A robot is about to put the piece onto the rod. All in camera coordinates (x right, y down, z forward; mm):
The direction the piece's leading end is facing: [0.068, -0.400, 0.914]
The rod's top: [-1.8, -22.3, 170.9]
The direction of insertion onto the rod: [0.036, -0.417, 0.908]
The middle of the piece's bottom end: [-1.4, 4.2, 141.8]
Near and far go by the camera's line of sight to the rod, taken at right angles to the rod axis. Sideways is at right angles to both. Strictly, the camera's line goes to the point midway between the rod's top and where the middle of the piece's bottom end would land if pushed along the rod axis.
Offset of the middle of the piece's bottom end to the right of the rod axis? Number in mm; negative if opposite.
3

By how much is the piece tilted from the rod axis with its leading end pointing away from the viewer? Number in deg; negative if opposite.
1

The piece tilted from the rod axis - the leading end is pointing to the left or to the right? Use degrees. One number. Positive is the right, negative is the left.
2

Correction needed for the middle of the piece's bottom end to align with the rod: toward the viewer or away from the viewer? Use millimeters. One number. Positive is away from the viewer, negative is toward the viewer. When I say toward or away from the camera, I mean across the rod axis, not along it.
-12
